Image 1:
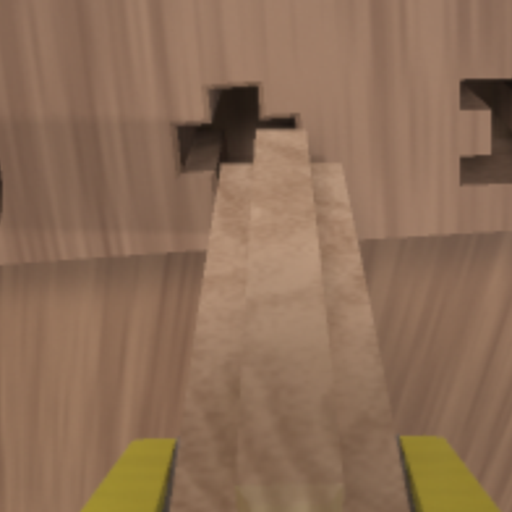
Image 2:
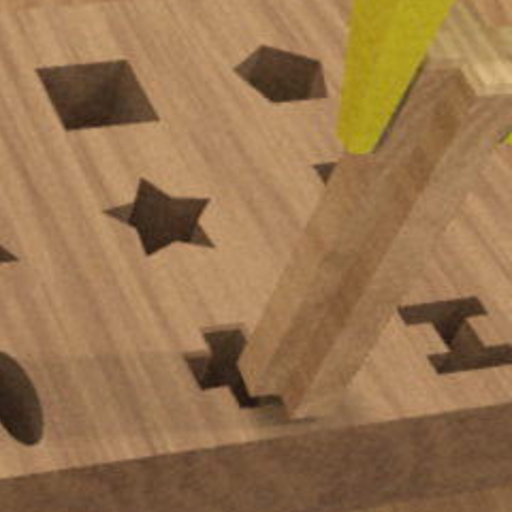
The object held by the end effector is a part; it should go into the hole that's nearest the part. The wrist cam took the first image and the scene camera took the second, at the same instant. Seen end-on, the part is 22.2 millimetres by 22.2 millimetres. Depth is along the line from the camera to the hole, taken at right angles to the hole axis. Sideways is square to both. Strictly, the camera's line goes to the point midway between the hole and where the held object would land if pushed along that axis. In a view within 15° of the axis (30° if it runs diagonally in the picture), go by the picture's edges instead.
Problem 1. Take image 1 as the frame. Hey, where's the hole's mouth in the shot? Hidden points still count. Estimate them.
(237, 146)

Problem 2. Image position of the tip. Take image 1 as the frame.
(281, 183)

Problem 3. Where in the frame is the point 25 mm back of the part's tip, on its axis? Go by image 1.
(282, 244)

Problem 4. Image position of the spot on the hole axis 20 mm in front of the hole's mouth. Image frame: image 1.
(231, 180)

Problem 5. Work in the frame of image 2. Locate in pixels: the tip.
(290, 378)

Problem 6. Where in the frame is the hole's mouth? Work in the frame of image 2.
(241, 364)

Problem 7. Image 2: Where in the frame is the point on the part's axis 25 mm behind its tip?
(331, 304)

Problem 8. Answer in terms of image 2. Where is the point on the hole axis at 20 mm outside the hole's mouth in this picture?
(268, 301)

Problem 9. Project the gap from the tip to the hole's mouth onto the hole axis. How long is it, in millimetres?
2 mm

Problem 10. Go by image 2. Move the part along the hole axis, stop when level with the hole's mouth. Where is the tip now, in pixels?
(287, 384)

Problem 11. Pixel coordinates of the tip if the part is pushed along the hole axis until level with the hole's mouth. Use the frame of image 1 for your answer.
(281, 180)

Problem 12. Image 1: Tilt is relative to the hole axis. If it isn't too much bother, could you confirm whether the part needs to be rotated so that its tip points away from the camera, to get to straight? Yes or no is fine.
Yes

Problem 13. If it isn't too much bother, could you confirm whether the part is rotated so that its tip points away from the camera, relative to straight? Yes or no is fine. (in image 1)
No

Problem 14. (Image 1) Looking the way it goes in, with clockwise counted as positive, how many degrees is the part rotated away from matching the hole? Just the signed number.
+3

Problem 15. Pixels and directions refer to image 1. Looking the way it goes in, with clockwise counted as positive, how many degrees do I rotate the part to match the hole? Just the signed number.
-3

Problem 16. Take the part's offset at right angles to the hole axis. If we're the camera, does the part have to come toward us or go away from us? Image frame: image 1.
toward us

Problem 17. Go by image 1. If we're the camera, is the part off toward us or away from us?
away from us

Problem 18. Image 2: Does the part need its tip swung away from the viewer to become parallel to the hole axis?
No

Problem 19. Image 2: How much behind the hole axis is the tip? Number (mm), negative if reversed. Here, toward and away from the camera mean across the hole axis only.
-1
